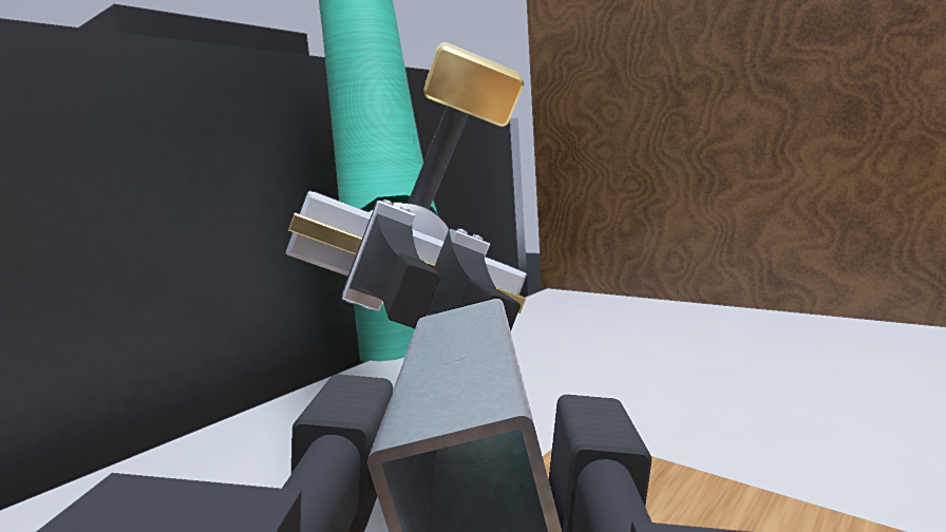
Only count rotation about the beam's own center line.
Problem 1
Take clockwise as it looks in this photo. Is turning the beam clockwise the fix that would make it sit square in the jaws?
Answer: yes
